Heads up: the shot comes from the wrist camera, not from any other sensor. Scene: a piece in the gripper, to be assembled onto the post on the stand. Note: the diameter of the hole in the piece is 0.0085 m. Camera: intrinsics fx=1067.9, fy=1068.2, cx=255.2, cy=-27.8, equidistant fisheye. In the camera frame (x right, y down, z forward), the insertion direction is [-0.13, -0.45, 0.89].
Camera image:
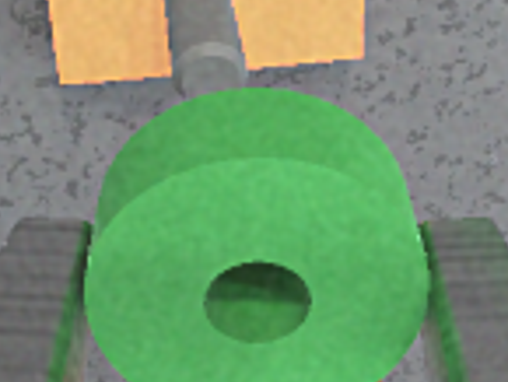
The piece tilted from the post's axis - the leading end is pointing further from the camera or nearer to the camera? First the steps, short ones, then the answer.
Leading end at (253, 223)
10 mm back along its center line: (257, 294)
If it were straight, that would be at (269, 302)
The difference has a component of 8.5 px nearer to the camera
At about 8.74 px/mm, that's 8.5 / 8.74 = 1.0 mm
Its tail end leans asin(1.0 / 10) = 6° that way, so its leading end points further from the camera
Answer: further
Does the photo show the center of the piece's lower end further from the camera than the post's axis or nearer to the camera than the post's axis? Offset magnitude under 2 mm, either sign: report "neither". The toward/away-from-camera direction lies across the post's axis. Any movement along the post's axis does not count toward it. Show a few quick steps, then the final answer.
Leading end at (253, 223), post at (211, 80)
Gap along the axis ≈ 13.2 mm
Pushed straight on, it lands at (236, 136)
Its miss has a component of 60.3 px further from the camera
Scale that way ≈ 8.58 px/mm
Offset = 60.3 / 8.58 = 7.0 mm
Answer: further
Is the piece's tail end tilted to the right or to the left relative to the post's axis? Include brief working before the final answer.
Leading end at (253, 223)
10 mm back along its center line: (257, 294)
If it were straight, that would be at (269, 302)
The difference has a component of 10.3 px to the left
At about 12.5 px/mm, that's 10.3 / 12.5 = 0.8 mm
Its tail end leans asin(0.8 / 10) = 5° that way, so its leading end points to the right
Answer: left
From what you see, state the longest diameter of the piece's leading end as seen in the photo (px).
310 px
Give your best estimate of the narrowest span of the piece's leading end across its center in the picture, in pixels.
252 px
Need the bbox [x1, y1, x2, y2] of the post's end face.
[182, 55, 239, 104]
